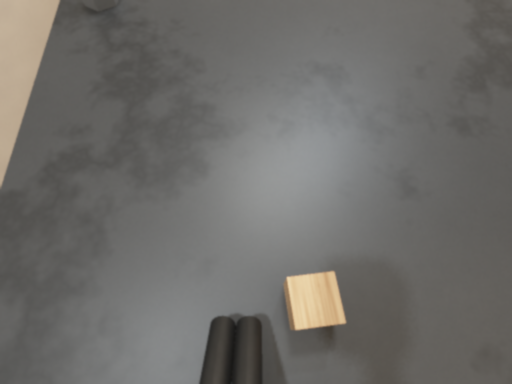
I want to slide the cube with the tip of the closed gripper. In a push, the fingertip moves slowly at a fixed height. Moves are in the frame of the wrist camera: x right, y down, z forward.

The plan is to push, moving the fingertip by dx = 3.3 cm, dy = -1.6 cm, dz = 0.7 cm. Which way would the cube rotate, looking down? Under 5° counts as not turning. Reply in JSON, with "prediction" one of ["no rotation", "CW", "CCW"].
{"prediction": "CW"}
